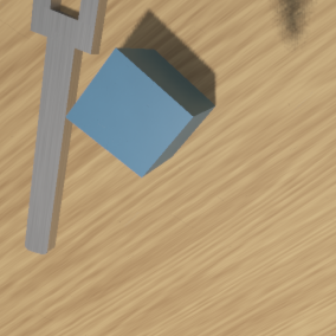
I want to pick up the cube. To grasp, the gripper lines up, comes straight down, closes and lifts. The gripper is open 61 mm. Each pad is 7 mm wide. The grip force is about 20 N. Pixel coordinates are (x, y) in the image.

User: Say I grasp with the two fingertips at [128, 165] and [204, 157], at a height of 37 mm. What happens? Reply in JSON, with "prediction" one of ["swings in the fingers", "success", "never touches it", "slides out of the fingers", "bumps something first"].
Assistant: {"prediction": "slides out of the fingers"}
